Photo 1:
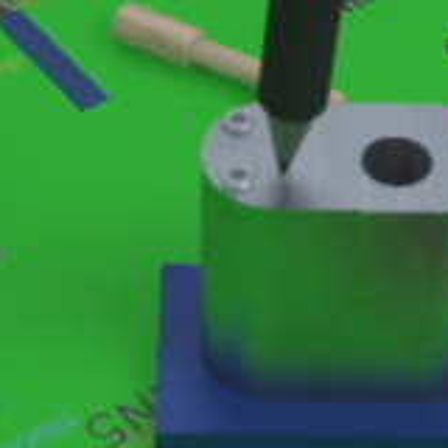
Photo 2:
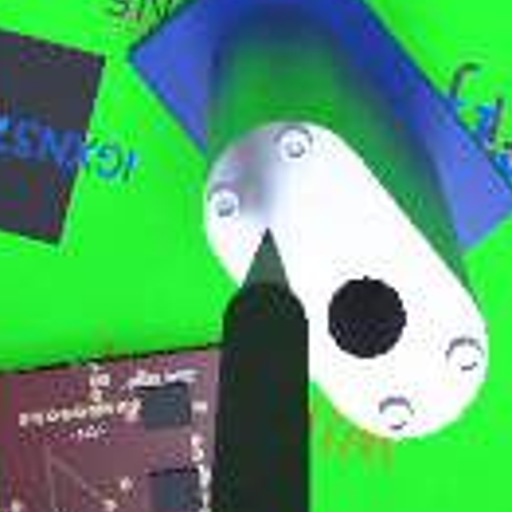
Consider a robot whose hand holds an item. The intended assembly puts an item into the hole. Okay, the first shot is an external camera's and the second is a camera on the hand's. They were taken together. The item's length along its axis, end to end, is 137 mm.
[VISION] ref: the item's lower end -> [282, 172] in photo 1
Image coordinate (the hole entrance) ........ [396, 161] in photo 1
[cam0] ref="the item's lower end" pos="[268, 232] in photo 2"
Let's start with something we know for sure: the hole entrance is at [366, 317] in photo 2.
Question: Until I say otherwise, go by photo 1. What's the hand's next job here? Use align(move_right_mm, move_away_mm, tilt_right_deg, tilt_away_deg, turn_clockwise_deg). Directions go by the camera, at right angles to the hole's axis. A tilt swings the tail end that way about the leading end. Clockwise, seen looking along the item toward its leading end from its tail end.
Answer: align(17.0, 4.1, -4, 6, 0)
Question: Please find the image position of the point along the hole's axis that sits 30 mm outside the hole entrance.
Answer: [409, 11]
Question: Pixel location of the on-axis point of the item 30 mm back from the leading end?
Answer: [300, 37]
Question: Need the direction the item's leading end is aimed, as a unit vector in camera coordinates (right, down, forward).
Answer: [-0.10, 0.61, 0.78]
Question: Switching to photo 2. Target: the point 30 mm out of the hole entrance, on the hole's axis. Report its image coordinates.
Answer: [391, 475]
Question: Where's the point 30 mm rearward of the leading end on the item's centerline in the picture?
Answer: [263, 400]
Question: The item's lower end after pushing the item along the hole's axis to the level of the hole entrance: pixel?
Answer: [268, 231]
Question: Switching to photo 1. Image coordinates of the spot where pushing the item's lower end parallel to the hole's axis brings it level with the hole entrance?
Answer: [282, 173]
